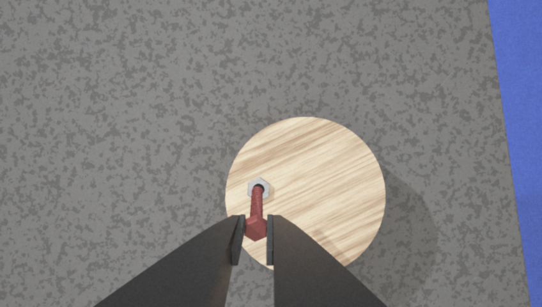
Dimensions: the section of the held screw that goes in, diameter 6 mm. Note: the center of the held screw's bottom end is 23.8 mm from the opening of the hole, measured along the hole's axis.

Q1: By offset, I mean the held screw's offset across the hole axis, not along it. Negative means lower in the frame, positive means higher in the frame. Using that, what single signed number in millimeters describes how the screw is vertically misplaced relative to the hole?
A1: +2 mm

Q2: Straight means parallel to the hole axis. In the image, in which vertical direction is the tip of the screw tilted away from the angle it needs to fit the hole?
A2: Up

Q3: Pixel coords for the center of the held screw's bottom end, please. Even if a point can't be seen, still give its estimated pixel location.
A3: (257, 191)

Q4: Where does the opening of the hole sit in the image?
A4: (258, 189)

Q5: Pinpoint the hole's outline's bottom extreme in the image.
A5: (258, 195)

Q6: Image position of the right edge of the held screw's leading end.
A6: (262, 191)

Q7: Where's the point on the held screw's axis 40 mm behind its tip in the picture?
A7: (255, 228)

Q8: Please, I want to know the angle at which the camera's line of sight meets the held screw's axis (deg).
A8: 23°

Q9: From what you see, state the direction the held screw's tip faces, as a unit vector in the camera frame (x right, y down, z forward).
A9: [-0.02, -0.31, 0.95]

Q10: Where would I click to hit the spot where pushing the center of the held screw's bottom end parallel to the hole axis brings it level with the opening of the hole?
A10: (258, 186)
